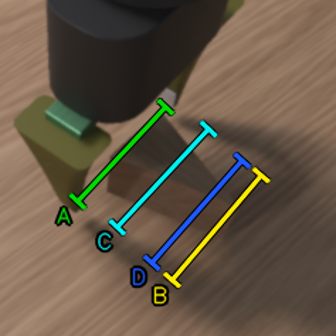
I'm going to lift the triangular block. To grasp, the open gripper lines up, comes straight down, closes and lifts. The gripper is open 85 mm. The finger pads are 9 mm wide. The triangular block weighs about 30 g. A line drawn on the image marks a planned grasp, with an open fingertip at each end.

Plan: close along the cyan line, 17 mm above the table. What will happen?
It's held firmly, and lifts cleanly.
